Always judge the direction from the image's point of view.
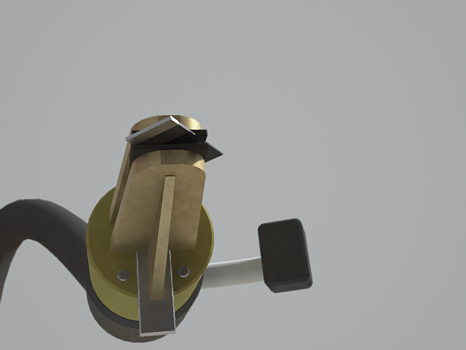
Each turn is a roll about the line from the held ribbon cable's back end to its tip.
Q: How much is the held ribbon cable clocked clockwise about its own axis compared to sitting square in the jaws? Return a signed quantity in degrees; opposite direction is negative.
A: -7.3

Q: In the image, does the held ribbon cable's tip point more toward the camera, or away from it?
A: Toward
